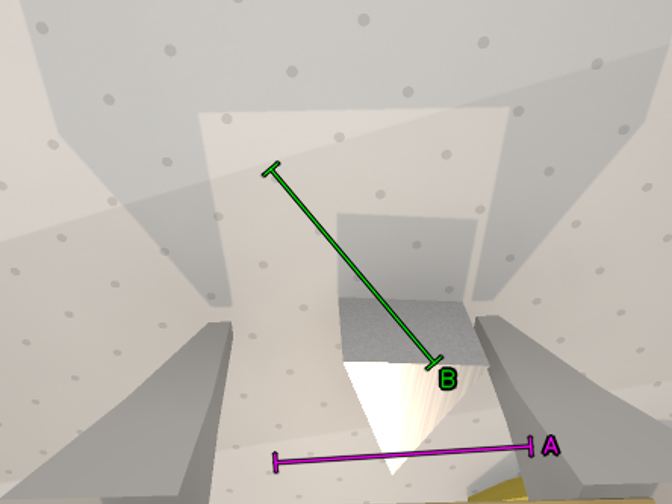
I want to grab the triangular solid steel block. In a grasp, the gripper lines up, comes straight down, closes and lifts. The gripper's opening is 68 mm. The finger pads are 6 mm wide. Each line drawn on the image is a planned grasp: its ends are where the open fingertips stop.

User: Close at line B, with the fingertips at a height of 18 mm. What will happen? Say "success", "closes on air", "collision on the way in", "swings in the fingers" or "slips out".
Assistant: collision on the way in
